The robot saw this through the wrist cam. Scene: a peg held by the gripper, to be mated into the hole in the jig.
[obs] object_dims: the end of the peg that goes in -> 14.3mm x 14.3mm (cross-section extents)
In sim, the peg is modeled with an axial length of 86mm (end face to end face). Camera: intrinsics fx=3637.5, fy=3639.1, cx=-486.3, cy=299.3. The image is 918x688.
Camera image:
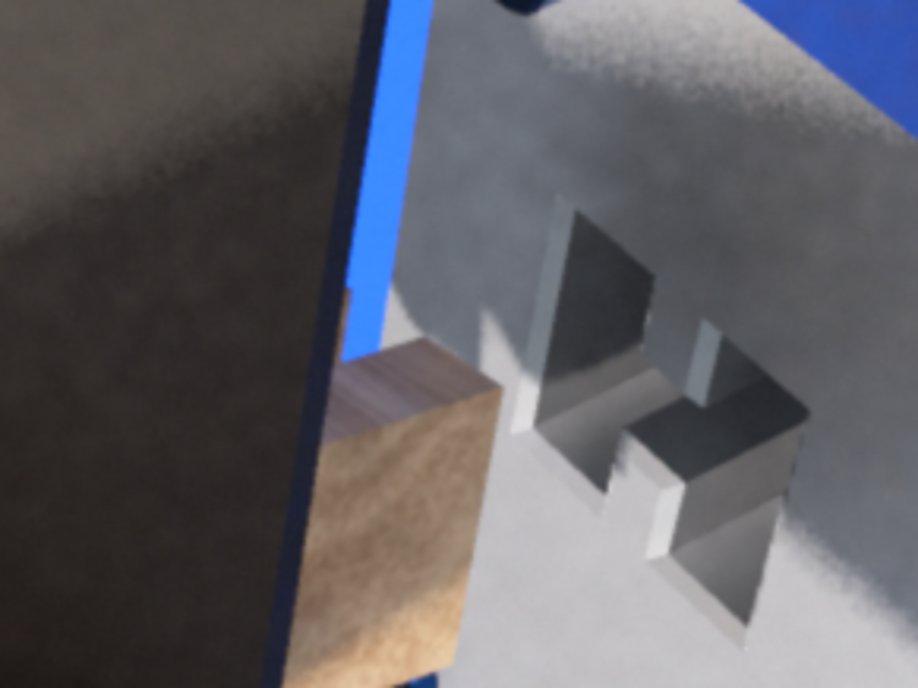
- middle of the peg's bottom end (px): [365, 451]
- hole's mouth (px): [650, 423]
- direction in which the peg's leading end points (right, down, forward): [0.86, -0.23, 0.45]
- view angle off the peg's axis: 51 deg
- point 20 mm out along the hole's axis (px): [294, 603]
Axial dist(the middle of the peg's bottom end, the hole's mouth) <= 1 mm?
no
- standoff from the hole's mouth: 12.5 mm
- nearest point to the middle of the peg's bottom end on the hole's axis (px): [431, 534]
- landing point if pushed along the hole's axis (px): [583, 344]
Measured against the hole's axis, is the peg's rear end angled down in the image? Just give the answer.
no
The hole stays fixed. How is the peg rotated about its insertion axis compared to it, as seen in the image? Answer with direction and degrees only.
counterclockwise 11 degrees
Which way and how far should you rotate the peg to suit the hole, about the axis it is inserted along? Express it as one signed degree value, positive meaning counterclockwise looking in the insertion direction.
-11°
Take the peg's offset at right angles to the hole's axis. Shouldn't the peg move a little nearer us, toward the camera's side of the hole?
Yes
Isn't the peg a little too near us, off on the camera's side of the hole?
No
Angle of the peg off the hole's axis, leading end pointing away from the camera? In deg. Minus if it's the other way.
10
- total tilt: 12 deg
